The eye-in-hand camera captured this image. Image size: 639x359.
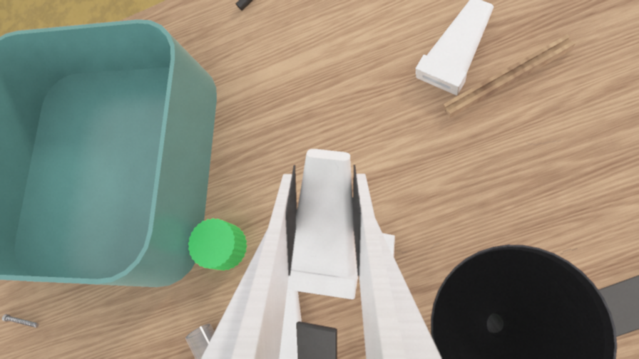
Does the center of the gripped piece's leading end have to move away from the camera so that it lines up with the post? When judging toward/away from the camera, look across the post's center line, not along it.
No
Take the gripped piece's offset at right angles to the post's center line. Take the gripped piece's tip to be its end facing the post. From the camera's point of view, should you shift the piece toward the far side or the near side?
The near side
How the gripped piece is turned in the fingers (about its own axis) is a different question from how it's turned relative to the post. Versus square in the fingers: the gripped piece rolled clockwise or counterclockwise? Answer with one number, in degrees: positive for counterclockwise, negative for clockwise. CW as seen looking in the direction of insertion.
-9
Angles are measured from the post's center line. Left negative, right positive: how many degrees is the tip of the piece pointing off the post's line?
-3°
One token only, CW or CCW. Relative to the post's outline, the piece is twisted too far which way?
CCW
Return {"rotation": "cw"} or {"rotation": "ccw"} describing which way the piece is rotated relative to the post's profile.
{"rotation": "ccw"}
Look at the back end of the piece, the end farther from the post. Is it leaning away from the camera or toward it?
Toward it
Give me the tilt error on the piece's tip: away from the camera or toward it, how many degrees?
Away from the camera, 5°
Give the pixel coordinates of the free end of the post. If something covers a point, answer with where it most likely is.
(316, 325)
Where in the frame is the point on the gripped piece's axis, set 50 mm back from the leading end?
(327, 172)
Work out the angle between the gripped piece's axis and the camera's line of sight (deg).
48°
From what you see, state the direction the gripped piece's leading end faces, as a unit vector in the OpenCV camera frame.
[-0.04, 0.87, 0.49]
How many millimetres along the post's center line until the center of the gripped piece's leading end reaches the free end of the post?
19.4 mm
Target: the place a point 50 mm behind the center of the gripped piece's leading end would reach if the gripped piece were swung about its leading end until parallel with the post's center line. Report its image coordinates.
(319, 167)
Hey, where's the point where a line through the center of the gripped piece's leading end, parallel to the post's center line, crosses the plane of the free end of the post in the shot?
(321, 321)
